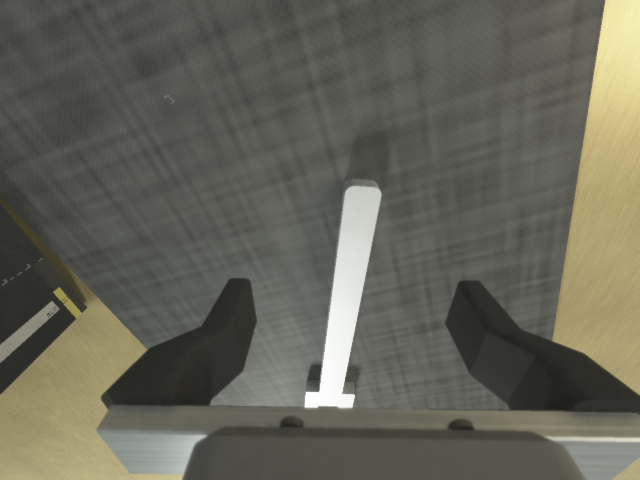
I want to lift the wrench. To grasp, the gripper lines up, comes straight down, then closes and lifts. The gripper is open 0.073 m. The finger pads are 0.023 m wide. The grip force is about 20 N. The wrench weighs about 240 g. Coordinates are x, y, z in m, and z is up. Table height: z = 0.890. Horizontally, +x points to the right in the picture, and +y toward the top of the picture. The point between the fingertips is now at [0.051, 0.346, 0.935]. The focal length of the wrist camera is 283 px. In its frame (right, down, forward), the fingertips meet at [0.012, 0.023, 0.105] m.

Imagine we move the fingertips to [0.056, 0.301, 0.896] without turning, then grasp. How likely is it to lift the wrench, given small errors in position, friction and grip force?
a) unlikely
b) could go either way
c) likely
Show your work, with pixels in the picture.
Open fingertips: [287, 312] and [414, 313]
Their height above the table: 0.006 m
Way in: clear.
The fingers overlap it by 0.004 m from their tips.
Width at the pads: 0.017 m
Once gripped, the pads press on it head-on.
Weight: about 240 g
Center of mass: [337, 340], 0.025 m horizontally from the middle of where it's gripped
The pads can hold that.
Answer: c

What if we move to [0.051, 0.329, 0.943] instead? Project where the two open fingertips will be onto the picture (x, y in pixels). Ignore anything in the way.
[255, 350] and [448, 353]

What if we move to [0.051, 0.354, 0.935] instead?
[251, 286] and [456, 288]

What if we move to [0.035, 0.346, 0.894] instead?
[240, 243] and [387, 244]

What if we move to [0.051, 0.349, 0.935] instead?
[253, 296] and [452, 298]

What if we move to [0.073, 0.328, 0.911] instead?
[316, 294] and [469, 295]

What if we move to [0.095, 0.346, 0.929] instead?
[371, 292] and [561, 294]
